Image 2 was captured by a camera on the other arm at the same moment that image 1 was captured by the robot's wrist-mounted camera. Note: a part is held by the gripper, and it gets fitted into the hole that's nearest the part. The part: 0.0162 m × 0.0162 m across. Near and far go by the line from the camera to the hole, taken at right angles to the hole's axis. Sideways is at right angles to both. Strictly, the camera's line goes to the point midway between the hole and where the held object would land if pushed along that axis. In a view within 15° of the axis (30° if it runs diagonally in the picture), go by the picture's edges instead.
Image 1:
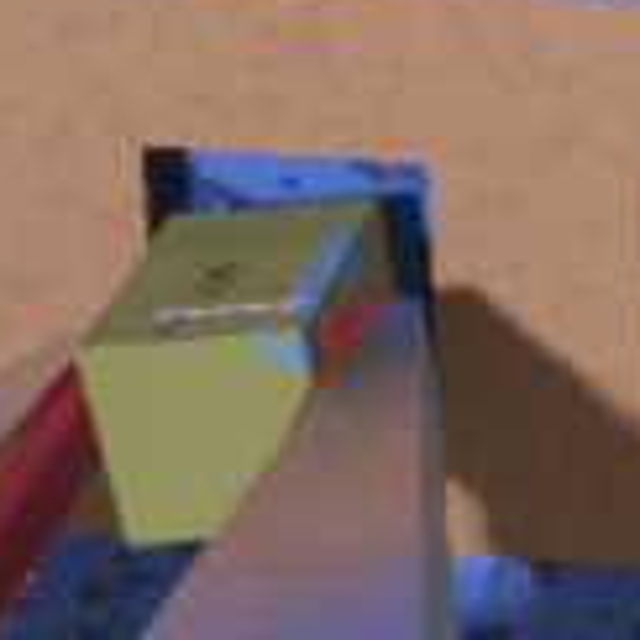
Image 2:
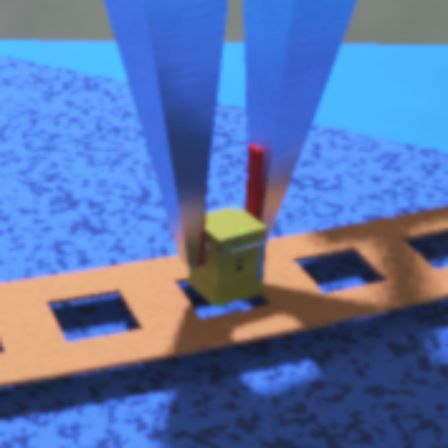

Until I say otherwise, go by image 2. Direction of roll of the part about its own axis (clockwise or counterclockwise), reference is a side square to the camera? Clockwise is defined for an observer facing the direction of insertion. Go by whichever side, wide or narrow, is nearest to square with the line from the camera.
Counterclockwise
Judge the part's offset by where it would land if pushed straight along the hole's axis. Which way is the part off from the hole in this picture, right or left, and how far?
Right, 0.8 mm
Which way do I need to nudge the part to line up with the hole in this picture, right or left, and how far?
Left, 0.8 mm
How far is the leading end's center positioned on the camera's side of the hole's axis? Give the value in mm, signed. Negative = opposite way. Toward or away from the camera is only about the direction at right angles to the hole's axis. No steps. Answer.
0.3
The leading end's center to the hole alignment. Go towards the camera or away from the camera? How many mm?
0.3 mm away
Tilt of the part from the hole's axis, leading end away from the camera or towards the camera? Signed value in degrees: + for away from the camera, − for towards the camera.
0
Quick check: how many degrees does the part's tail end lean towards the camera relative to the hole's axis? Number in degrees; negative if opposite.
0
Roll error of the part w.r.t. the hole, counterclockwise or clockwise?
Counterclockwise
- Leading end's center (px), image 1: (295, 297)
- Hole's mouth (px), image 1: (292, 282)
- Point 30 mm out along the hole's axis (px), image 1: (177, 479)
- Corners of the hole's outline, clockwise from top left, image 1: (139, 145), (430, 162), (438, 412), (159, 397)
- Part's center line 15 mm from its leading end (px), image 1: (242, 390)
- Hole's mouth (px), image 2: (222, 292)
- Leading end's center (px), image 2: (225, 289)
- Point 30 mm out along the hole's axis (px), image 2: (226, 202)
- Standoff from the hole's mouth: 1.4 mm
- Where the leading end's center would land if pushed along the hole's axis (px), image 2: (224, 292)
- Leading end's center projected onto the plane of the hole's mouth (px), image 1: (300, 289)
